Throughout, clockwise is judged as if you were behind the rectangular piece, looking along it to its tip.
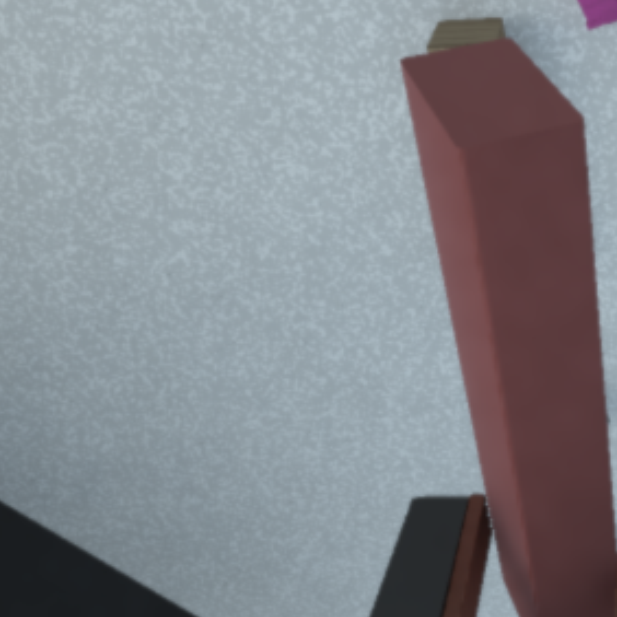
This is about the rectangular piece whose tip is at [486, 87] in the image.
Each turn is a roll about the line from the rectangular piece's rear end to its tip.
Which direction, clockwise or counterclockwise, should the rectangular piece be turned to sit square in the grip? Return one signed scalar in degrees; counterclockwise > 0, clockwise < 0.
+26
